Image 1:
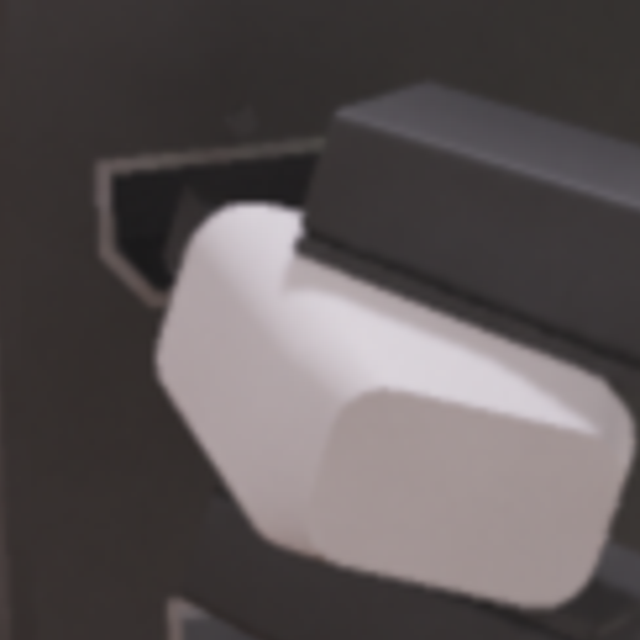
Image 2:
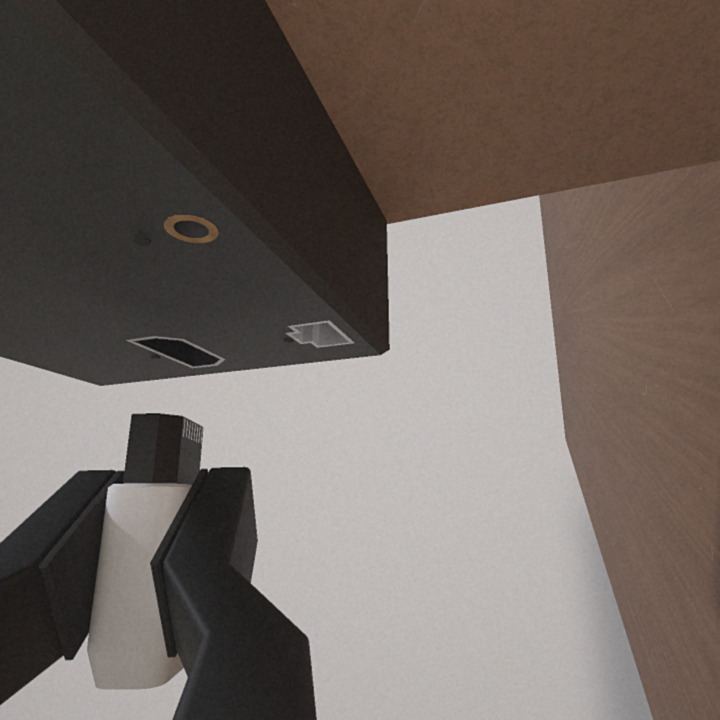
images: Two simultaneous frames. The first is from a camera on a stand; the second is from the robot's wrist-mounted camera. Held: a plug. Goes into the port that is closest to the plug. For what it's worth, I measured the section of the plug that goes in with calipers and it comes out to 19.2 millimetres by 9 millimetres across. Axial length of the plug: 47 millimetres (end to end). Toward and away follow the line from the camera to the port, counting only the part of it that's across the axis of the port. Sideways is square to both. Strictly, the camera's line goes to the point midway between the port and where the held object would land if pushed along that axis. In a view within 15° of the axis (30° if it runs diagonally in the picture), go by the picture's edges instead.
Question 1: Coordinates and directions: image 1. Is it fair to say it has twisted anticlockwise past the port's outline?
No
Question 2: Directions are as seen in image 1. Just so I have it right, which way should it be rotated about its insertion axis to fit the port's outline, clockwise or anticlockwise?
Anticlockwise
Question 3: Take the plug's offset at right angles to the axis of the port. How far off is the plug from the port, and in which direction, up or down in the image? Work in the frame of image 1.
1.0 mm up
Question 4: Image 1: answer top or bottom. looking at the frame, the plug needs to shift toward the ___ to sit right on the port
bottom
